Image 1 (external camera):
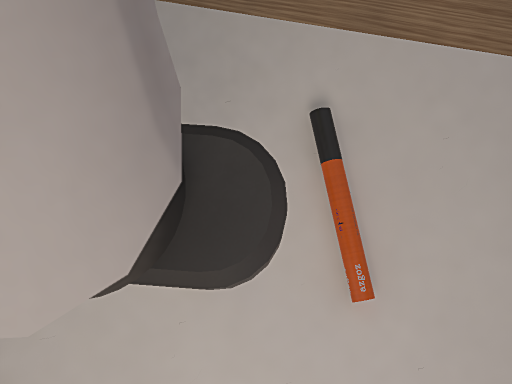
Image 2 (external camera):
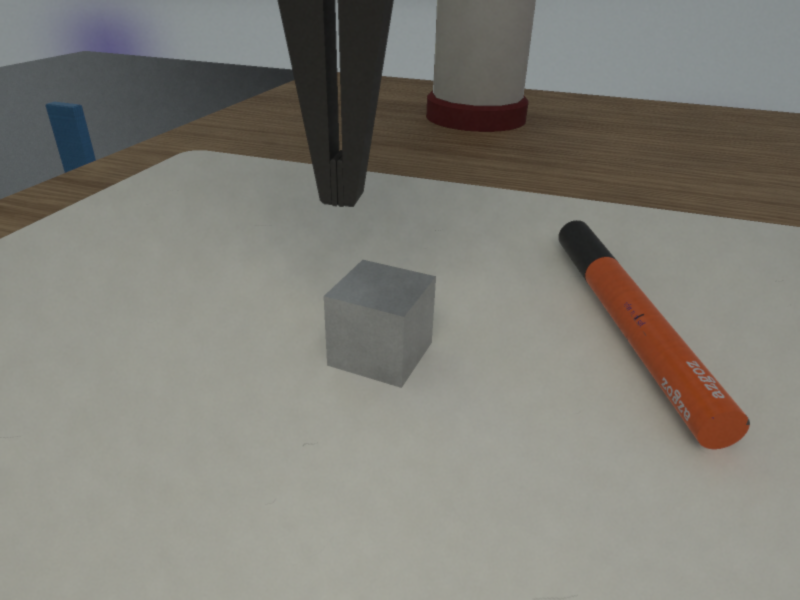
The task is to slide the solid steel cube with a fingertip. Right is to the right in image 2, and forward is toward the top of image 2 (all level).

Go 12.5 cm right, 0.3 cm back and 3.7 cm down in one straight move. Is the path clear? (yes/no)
yes
